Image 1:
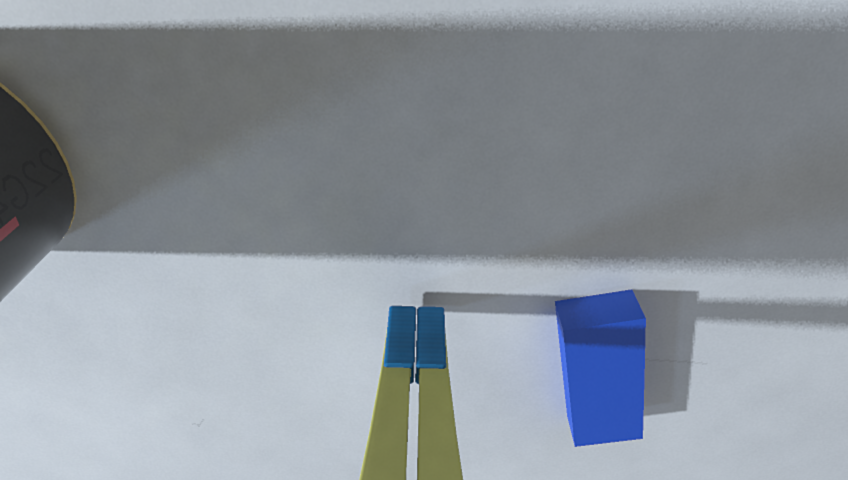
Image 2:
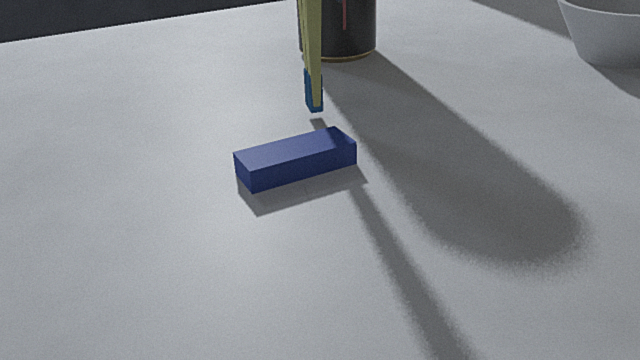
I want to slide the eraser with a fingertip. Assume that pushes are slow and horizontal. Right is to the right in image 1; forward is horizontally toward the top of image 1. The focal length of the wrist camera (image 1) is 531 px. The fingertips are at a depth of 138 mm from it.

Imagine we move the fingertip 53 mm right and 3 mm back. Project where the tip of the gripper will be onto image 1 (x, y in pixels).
(617, 325)

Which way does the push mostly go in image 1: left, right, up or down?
right

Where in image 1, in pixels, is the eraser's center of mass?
(601, 373)

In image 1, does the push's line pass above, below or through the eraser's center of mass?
Above it

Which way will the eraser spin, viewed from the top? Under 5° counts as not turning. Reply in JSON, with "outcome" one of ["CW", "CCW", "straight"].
{"outcome": "CW"}

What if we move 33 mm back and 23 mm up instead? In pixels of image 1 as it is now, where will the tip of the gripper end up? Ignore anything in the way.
(415, 468)
